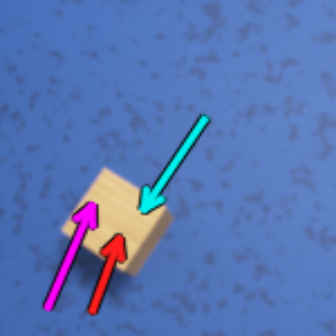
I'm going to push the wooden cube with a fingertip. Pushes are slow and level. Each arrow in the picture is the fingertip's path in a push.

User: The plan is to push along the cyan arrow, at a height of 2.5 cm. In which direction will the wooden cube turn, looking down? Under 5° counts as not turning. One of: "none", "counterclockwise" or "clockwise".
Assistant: clockwise
